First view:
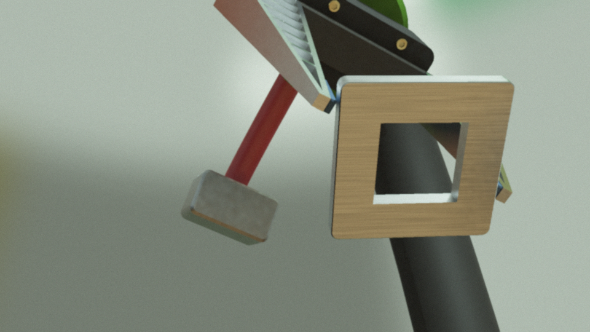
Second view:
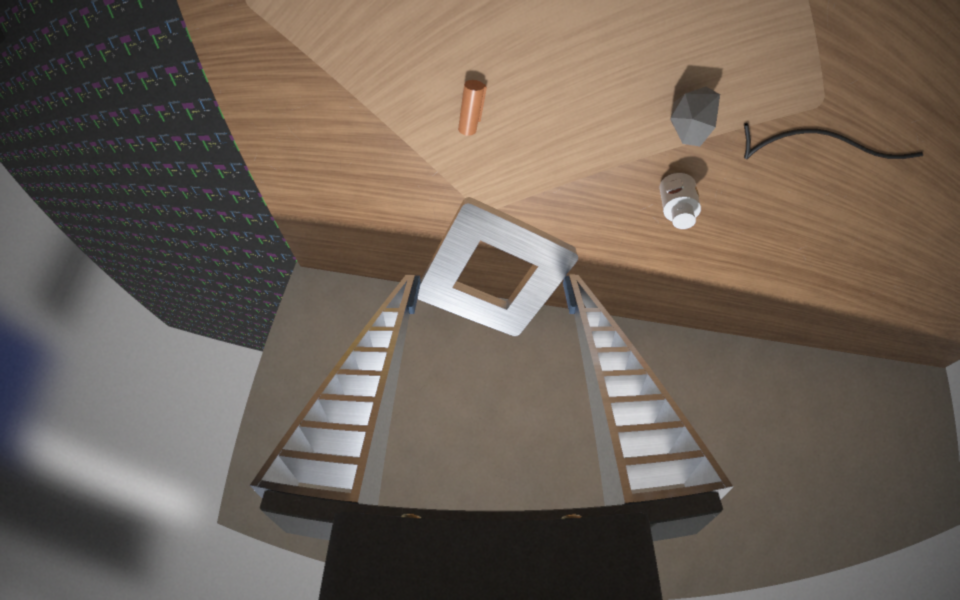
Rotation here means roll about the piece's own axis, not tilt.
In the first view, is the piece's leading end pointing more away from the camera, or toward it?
toward
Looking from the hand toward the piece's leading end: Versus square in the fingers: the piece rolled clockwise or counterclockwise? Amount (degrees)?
28° clockwise
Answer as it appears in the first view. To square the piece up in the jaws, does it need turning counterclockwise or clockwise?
clockwise
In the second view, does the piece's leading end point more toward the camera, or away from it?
away
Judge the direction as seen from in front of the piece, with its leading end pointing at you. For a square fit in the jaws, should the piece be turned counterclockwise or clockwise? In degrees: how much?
28° clockwise
